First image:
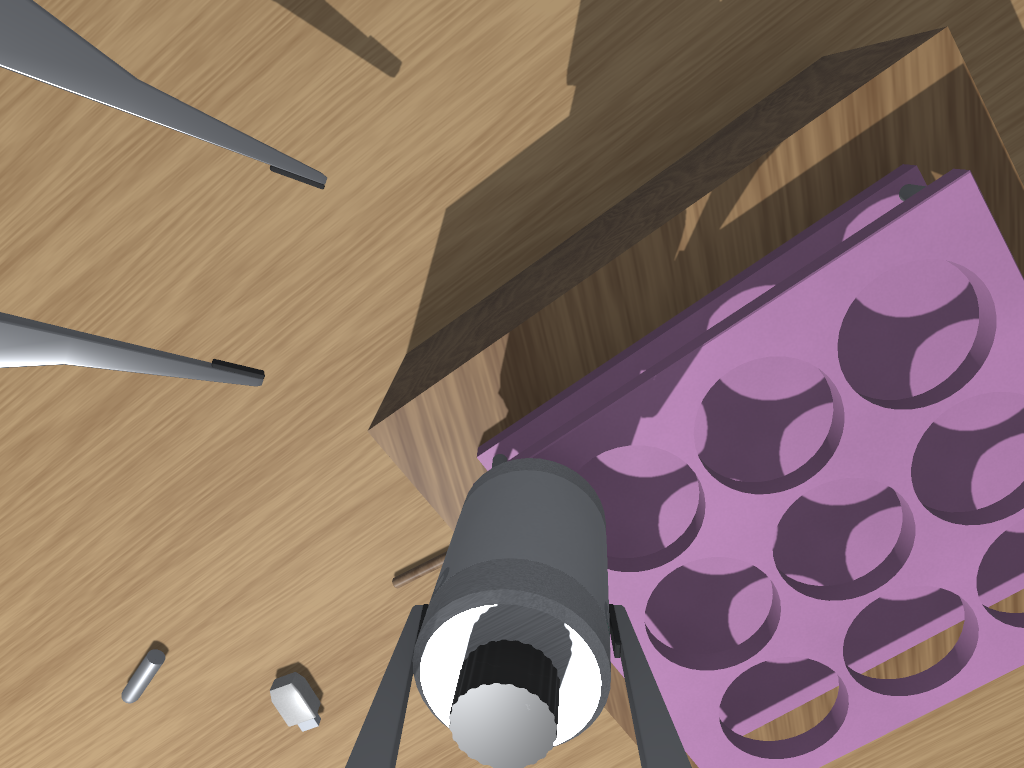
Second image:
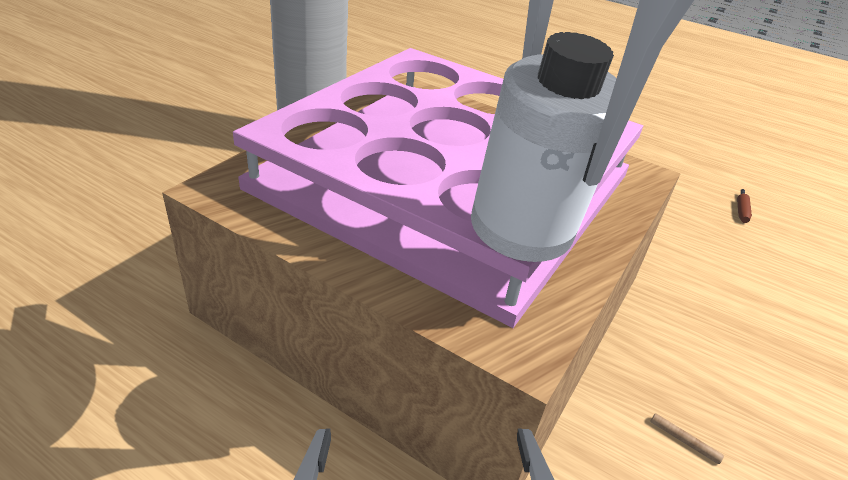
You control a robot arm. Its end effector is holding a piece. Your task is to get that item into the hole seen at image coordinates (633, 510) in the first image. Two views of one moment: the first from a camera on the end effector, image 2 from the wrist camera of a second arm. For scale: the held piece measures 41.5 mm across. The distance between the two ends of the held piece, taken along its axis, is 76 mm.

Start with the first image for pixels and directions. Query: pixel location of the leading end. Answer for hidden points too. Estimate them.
[533, 520]
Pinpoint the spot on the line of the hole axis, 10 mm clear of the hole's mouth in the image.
[638, 528]
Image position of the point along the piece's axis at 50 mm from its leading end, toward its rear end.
[516, 634]
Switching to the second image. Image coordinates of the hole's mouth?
[486, 195]
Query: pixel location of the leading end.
[521, 227]
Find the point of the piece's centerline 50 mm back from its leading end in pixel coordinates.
[556, 120]
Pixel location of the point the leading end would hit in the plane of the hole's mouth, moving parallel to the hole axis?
[519, 236]
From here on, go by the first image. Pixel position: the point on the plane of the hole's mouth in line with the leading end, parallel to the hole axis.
[533, 511]
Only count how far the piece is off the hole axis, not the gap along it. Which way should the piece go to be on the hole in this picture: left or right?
right
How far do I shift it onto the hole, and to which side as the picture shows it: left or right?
29 mm to the right
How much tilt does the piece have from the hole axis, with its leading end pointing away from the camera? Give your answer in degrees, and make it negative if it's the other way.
+1
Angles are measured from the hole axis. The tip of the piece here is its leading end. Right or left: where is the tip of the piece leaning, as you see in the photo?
right
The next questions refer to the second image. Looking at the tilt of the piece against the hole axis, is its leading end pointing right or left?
Left
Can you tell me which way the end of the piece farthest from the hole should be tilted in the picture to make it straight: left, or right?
Left
